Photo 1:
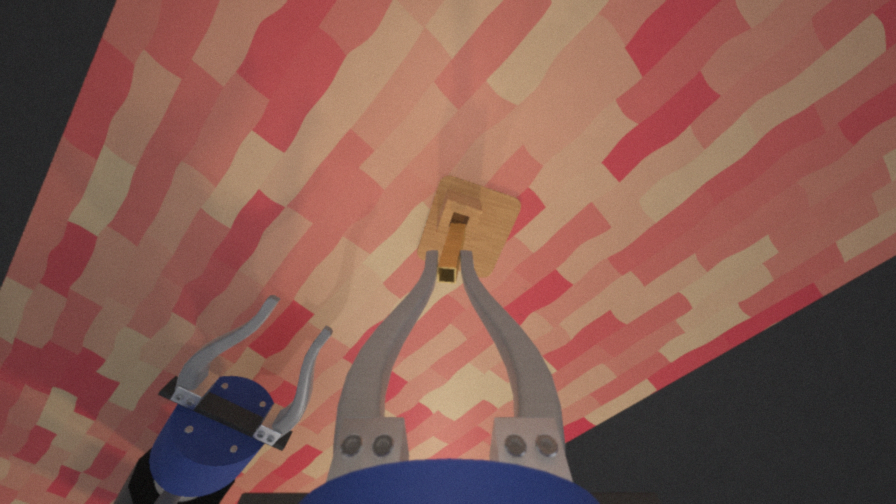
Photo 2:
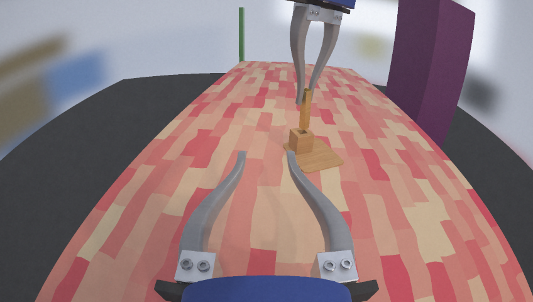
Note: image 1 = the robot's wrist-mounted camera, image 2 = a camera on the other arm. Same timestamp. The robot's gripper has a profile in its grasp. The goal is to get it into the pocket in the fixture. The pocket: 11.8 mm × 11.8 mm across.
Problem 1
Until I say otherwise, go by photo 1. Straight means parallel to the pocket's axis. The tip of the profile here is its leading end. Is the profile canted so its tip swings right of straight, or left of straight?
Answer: Right
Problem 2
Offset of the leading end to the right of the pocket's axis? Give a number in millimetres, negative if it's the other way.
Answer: -0.9
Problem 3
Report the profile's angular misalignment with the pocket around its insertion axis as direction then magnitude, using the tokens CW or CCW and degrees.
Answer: CCW 18
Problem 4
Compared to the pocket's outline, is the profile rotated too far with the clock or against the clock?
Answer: against
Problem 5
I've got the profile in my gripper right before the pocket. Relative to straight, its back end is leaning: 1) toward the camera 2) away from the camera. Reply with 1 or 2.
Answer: 2
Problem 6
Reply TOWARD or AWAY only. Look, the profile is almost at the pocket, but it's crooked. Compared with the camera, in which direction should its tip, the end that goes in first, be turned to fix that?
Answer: AWAY
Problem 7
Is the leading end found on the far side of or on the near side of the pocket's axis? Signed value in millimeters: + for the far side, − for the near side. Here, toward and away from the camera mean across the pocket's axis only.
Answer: 3.0
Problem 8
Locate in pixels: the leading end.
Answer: (458, 230)
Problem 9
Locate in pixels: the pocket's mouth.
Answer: (458, 221)
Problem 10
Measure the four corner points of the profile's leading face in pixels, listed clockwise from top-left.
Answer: (450, 223), (465, 223), (465, 237), (450, 236)
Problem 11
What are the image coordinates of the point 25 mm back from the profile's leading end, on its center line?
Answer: (453, 247)
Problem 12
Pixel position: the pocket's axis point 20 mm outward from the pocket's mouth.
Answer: (459, 233)
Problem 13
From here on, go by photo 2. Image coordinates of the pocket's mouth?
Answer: (302, 131)
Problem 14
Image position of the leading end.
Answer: (304, 127)
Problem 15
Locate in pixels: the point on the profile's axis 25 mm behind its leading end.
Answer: (305, 111)
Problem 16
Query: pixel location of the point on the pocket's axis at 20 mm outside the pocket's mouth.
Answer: (303, 118)
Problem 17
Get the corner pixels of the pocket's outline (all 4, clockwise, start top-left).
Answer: (296, 130), (303, 129), (307, 133), (300, 134)
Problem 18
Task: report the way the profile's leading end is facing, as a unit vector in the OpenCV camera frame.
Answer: [0.04, 0.76, 0.64]
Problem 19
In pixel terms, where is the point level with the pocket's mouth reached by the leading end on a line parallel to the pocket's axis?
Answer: (303, 132)
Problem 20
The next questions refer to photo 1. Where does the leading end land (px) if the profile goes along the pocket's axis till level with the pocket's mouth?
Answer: (457, 226)
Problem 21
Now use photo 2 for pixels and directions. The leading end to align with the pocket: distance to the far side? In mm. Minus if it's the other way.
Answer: 2.5
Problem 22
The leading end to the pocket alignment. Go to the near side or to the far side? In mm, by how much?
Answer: far side, 2.5 mm
